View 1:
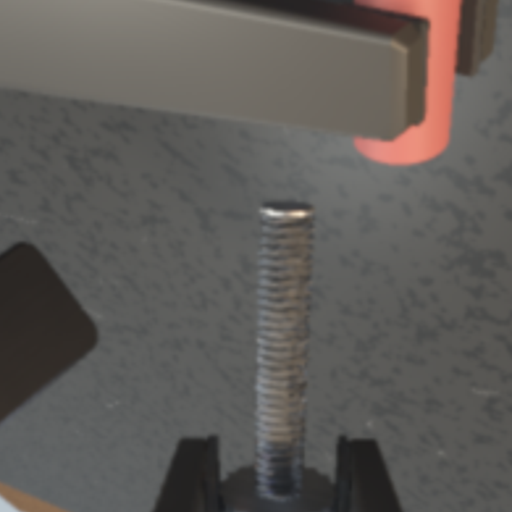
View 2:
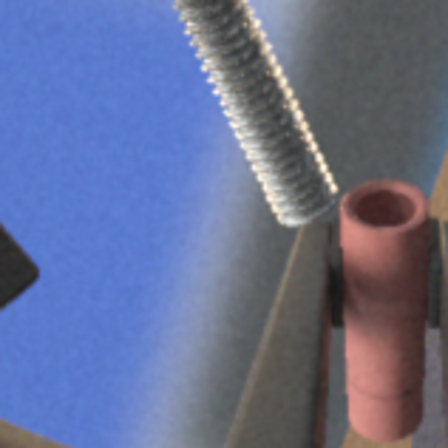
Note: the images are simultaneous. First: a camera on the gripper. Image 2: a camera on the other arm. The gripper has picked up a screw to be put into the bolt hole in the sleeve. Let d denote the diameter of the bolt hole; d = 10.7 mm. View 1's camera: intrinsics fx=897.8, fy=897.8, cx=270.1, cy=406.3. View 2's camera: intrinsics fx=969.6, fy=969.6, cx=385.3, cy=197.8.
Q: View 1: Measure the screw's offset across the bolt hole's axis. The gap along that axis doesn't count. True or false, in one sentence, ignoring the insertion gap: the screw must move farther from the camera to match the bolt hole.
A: True, it must move farther from the camera.

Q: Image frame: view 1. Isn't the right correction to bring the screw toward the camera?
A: No

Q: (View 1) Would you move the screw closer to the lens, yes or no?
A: No

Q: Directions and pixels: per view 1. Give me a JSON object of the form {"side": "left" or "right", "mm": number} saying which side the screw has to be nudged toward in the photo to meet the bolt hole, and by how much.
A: {"side": "right", "mm": 19.0}

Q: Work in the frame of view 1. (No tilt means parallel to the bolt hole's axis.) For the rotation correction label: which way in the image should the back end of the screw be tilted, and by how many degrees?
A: Right, 4°

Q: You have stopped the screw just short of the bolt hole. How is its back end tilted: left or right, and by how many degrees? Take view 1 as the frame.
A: Left, 4°

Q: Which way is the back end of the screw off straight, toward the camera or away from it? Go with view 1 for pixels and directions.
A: Toward the camera, by 22°.
